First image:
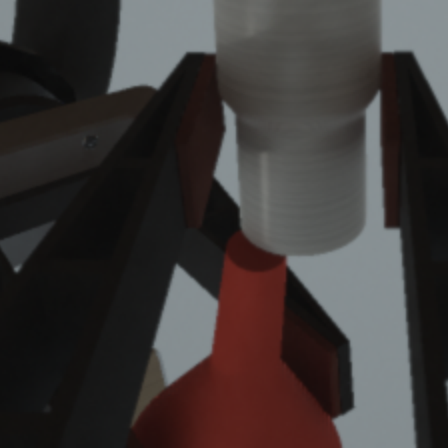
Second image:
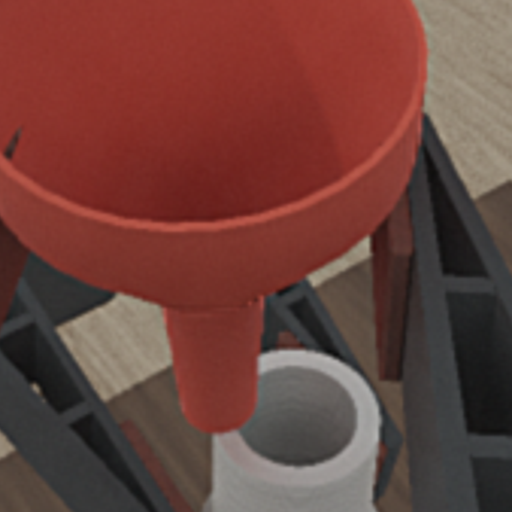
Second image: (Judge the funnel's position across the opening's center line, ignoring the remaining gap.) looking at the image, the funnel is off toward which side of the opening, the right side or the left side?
the left side
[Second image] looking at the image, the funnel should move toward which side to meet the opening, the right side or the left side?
the right side
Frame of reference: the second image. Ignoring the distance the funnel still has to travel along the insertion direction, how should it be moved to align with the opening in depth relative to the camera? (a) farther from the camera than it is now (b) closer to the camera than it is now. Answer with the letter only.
b
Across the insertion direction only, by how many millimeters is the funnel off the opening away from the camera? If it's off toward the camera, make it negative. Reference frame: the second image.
+1 mm
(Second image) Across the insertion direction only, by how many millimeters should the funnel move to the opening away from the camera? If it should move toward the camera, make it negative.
-1 mm
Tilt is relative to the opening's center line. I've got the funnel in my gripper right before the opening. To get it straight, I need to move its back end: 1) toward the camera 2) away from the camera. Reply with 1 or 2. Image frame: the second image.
2
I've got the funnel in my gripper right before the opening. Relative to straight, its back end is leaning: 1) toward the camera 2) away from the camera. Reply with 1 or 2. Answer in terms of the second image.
1
